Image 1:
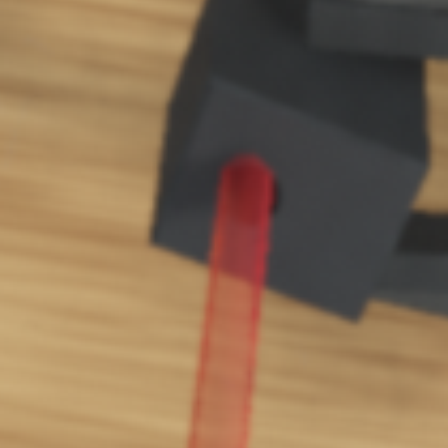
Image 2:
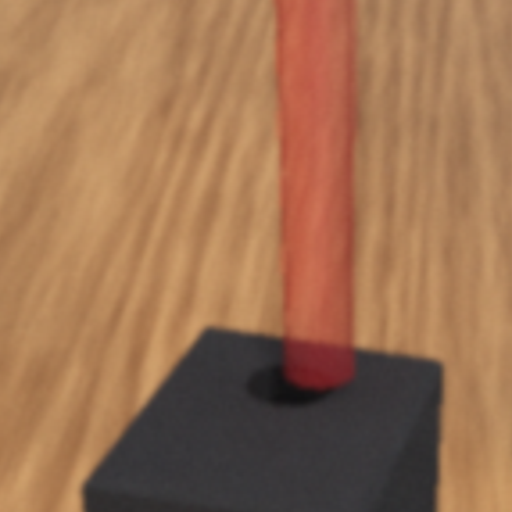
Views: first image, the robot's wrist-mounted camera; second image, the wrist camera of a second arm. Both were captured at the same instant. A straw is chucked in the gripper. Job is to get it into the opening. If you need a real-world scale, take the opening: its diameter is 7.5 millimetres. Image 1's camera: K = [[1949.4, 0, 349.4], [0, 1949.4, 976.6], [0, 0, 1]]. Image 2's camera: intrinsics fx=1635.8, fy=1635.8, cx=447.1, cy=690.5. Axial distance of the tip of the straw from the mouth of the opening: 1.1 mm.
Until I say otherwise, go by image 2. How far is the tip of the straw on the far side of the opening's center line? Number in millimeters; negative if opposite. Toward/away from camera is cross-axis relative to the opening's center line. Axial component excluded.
0.3
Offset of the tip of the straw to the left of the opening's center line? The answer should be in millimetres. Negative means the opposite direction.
-2.5
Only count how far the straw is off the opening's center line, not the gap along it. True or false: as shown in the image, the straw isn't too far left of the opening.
True
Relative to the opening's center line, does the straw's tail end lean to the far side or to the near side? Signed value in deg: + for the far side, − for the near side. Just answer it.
1
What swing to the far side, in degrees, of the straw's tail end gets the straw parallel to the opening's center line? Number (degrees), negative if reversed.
-1
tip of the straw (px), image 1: (246, 179)
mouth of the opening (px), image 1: (249, 195)
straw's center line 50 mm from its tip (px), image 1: (221, 415)
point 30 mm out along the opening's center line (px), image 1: (239, 327)
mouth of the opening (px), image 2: (290, 385)
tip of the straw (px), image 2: (319, 371)
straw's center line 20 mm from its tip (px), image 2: (316, 135)
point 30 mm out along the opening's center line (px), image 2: (282, 18)
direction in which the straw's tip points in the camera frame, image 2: [-0.04, 0.79, 0.61]
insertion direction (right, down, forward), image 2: [-0.04, 0.78, 0.63]
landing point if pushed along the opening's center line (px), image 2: (319, 383)
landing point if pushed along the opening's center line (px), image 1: (247, 174)
